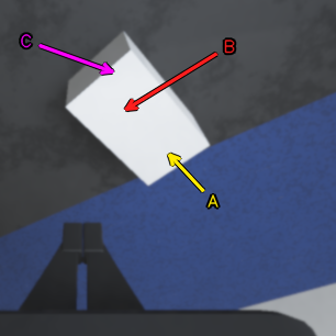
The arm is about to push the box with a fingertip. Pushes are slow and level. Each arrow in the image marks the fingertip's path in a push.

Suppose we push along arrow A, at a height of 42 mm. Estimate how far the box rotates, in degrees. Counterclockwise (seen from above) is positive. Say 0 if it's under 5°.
0
